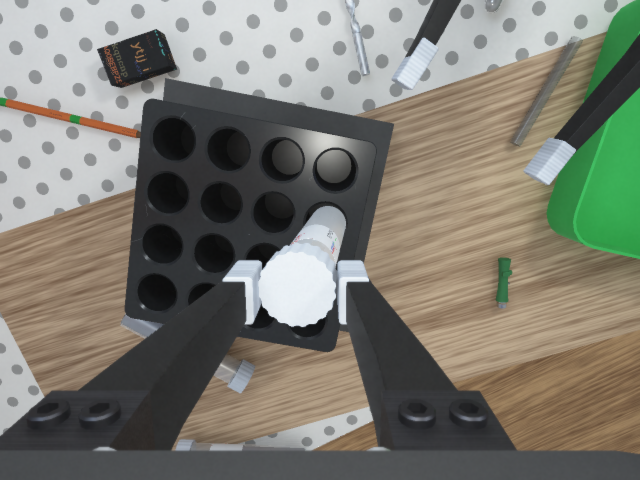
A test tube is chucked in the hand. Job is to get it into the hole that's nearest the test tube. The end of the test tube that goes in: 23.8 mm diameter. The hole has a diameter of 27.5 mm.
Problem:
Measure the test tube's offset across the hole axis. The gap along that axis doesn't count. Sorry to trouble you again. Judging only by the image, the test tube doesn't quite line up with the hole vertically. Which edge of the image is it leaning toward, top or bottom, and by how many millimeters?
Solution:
Top, 1.4 mm
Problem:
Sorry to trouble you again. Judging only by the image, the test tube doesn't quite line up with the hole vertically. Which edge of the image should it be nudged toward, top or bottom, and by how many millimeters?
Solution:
Bottom, 1.4 mm
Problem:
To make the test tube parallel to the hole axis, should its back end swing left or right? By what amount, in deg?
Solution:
right, 5°
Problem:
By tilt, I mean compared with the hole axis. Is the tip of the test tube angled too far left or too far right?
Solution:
Too far right
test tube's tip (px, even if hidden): (328, 223)
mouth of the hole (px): (325, 223)
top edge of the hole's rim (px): (325, 203)
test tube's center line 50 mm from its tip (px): (320, 240)
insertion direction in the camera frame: [0.00, -0.23, 0.97]
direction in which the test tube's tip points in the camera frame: [0.09, -0.23, 0.97]
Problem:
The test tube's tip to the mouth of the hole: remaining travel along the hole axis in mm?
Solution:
Hard to tell when looking along the axis: probably 0 to 18 mm. A side view would help.
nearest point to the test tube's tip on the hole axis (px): (325, 225)
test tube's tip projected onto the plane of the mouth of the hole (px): (328, 221)
